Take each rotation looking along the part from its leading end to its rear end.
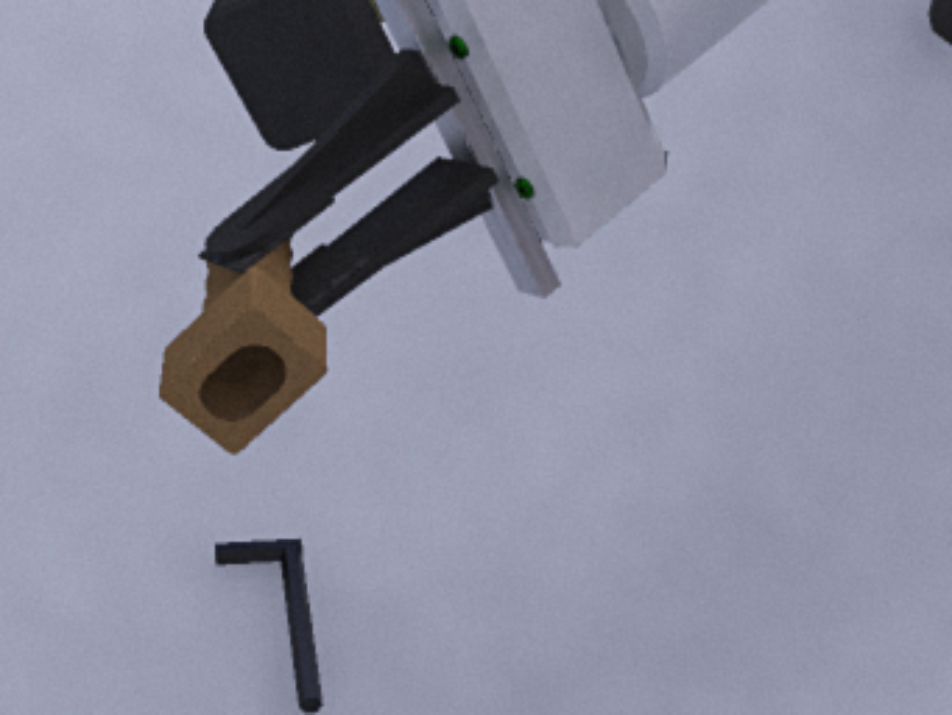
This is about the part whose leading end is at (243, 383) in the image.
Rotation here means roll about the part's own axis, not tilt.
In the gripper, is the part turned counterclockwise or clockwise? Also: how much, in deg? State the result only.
19° counterclockwise
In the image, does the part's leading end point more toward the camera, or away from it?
Toward
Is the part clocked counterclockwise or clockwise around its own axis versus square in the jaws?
Counterclockwise
